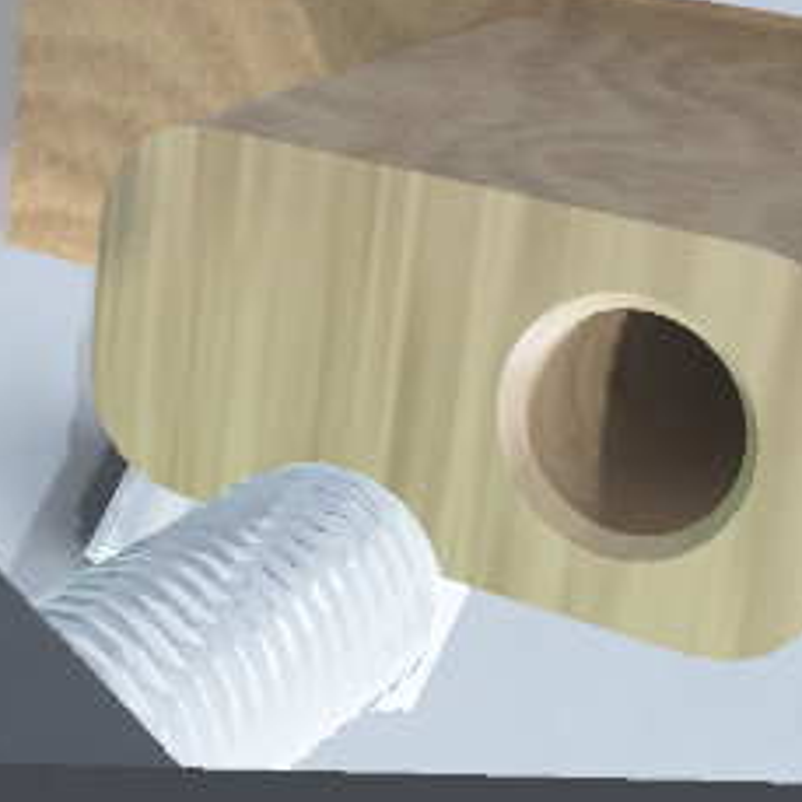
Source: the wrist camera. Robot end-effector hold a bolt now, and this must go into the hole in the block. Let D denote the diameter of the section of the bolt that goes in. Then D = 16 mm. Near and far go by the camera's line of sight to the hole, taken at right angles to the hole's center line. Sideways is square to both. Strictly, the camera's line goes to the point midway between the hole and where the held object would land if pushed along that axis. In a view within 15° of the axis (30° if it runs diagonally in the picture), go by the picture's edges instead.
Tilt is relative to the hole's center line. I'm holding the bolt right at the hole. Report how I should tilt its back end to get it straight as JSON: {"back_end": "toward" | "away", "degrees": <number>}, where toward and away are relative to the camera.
{"back_end": "away", "degrees": 8}
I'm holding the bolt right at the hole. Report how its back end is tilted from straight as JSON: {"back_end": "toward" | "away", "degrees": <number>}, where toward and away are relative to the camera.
{"back_end": "toward", "degrees": 8}
